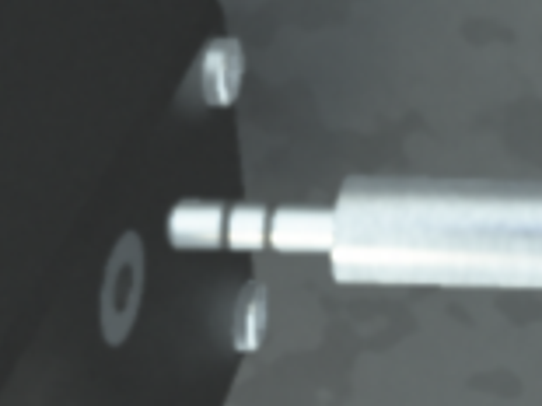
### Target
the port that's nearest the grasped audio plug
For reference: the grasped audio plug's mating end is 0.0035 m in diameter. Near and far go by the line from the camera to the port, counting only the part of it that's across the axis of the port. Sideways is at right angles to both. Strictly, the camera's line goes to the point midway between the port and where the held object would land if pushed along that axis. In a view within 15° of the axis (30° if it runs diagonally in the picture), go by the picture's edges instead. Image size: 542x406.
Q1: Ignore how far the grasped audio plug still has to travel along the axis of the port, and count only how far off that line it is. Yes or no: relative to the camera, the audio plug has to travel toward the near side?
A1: No
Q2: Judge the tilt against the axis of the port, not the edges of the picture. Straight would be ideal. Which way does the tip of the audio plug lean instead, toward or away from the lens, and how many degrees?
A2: Toward the lens, 3°
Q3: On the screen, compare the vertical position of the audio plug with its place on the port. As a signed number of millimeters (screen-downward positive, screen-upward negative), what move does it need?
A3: +5.0 mm
